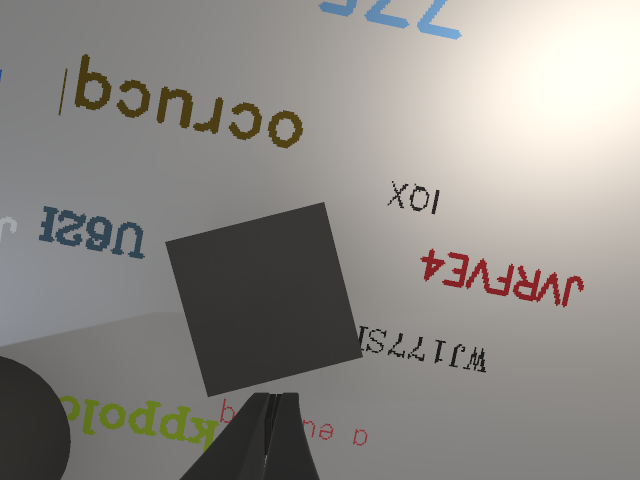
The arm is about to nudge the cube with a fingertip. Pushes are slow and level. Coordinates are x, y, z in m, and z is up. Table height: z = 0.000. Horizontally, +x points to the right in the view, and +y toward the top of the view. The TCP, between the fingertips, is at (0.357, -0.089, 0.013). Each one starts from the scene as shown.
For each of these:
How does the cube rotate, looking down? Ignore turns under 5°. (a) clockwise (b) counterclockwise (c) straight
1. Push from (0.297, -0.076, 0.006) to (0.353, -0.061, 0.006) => b
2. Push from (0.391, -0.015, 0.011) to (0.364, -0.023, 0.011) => b
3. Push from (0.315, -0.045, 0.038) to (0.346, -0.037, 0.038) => a
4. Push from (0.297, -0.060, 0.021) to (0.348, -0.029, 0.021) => a
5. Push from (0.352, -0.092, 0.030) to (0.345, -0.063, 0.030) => a
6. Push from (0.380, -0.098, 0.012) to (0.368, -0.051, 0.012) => b
